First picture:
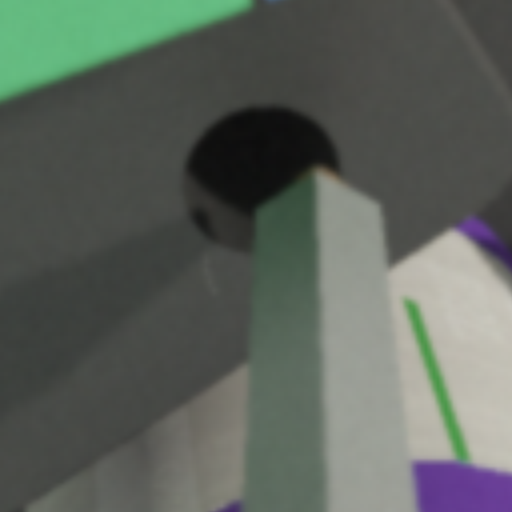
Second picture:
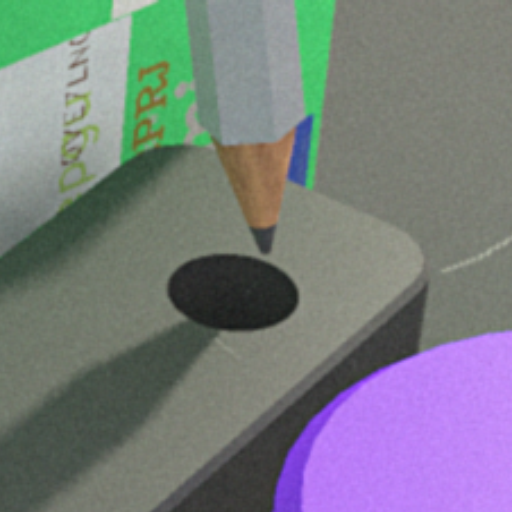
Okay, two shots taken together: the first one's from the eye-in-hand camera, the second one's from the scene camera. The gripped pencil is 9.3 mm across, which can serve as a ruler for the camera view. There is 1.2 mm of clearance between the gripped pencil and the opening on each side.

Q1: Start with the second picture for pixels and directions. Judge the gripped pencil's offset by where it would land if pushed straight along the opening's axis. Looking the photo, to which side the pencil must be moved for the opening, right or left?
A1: Left
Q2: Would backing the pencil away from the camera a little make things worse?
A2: Yes
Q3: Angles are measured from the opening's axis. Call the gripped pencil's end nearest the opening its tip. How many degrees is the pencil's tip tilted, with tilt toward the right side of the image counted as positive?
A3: 11°
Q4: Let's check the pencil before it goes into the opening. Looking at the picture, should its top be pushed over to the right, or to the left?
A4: Right
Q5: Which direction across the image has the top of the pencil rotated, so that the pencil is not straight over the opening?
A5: Left
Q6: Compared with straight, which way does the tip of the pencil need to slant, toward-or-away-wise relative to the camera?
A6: Away from the camera
